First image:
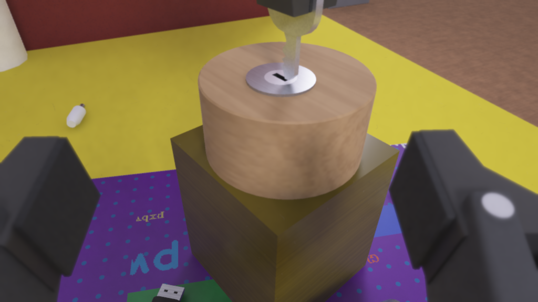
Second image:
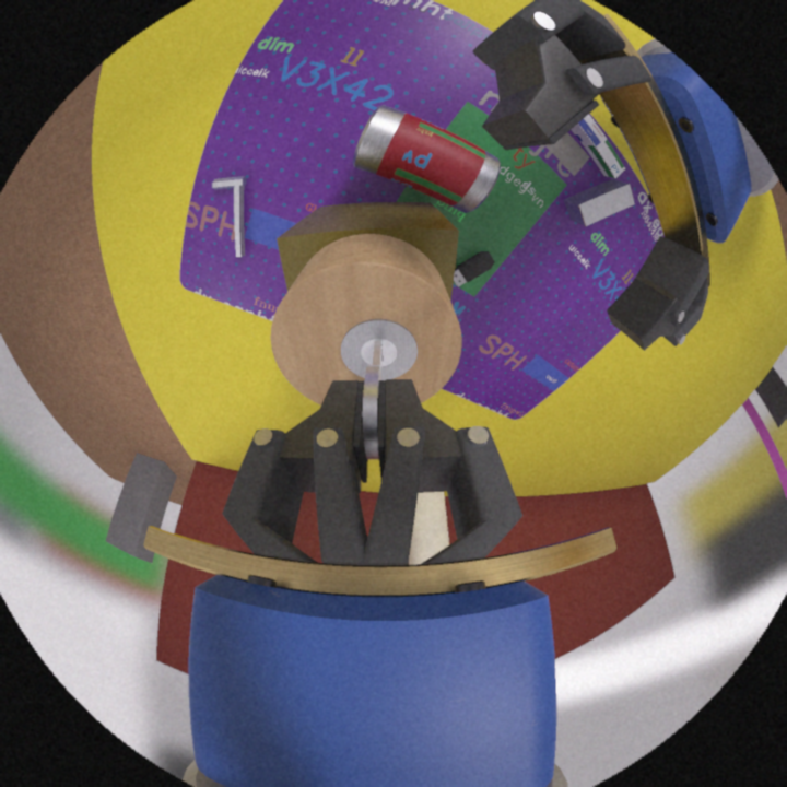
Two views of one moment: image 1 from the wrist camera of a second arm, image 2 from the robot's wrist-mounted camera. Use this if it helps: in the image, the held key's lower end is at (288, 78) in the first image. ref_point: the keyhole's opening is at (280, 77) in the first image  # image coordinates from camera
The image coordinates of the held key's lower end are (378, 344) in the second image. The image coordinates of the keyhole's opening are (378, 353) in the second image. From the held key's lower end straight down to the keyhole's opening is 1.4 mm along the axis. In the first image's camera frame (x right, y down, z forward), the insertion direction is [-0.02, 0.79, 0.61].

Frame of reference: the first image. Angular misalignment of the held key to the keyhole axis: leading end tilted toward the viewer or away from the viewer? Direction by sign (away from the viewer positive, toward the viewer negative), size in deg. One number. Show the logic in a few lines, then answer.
Leading end at (288, 78)
20 mm back along its center line: (291, 30)
If it were straight, that would be at (291, 30)
The difference has a component of 0.4 px away from the viewer
At about 0.91 px/mm, that's 0.4 / 0.91 = 0.4 mm
Its tail end leans asin(0.4 / 20) = 1° that way, so its leading end points toward the viewer
Final answer: -1
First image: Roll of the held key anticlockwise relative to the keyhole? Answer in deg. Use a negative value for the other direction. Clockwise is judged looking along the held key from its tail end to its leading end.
0
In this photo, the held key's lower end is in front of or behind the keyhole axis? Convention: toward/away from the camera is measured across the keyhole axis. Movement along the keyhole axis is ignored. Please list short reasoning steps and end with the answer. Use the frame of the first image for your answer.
The first image: leading end at (288, 78), keyhole at (280, 77)
The second image: leading end at (378, 344), keyhole at (378, 353)
Let g be the gap along the axis, d the offset away from the first image's camera, and s the offset to the right in the first image
s ≈ 3.5 mm
In the first image it looks -0.5 mm out along the axis: 0.9 g + 0.44 d - 0.01 s = -0.5
In the second image it looks -0.2 mm across the axis (right is positive): -0.65 d - 0.76 s = -0.2
Solving: g = 1.3 mm, d = -3.8 mm
Final answer: in front
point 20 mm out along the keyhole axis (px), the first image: (282, 30)
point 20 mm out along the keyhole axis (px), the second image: (377, 390)
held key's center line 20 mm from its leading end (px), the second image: (376, 383)
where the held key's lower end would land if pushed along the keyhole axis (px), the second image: (378, 342)
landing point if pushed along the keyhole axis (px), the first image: (288, 81)
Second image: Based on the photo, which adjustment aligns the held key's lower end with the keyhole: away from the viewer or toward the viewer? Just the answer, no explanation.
away
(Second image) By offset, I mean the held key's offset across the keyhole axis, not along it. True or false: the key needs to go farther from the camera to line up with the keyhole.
True
